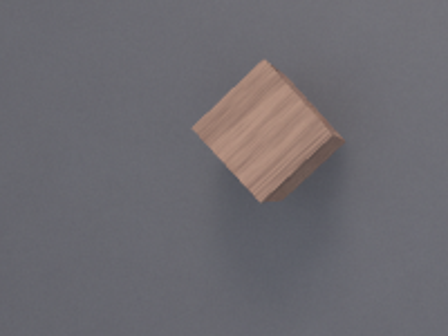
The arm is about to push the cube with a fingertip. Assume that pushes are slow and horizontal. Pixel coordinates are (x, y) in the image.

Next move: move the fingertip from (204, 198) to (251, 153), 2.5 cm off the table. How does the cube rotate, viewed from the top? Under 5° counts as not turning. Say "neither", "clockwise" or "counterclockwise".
neither
